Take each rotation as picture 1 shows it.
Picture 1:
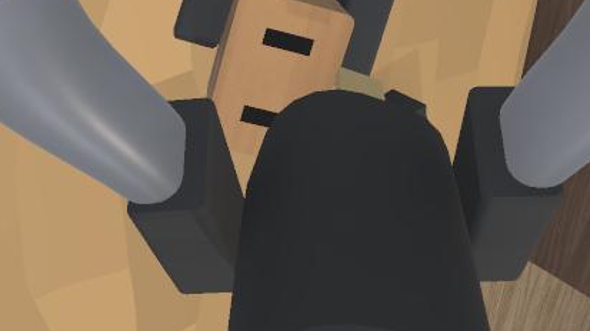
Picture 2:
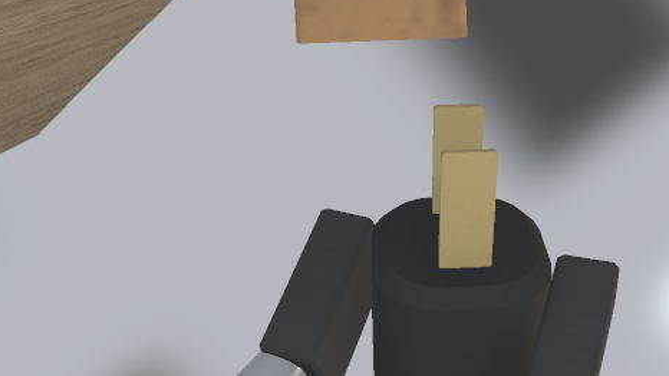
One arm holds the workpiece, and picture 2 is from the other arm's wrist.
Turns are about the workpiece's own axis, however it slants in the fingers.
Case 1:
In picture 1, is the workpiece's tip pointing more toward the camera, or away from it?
Away
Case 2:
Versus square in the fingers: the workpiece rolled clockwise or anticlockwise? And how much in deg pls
Clockwise, 23°
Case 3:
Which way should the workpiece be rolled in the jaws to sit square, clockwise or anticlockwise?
Anticlockwise
